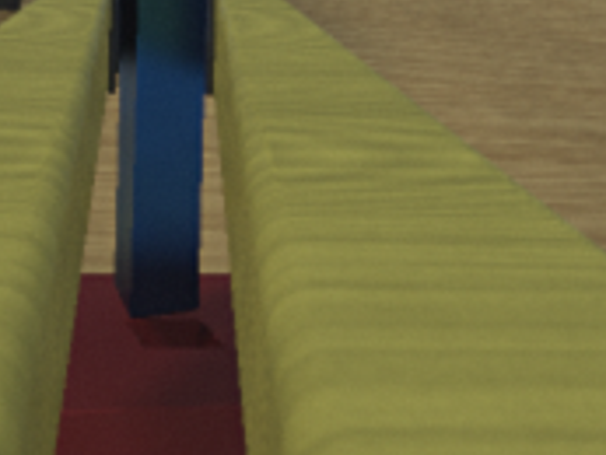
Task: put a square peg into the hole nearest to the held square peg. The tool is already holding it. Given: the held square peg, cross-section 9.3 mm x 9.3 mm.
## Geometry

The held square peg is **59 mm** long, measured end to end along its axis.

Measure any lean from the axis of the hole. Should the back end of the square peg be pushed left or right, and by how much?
Right, 4°
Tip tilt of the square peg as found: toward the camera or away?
As found, the tip is tilted 11° away from the camera.
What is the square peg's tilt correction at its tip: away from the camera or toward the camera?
The tip needs 11° toward the camera.
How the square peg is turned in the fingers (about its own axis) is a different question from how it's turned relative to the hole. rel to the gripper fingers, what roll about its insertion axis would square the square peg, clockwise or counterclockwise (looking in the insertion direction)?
clockwise
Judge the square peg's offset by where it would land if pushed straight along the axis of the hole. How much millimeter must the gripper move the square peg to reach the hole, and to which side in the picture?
2.9 mm to the right
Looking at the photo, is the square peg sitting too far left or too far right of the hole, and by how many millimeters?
Too far left, 2.9 mm
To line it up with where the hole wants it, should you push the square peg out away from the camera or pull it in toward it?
Pull in
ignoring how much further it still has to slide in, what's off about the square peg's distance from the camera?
it's too far
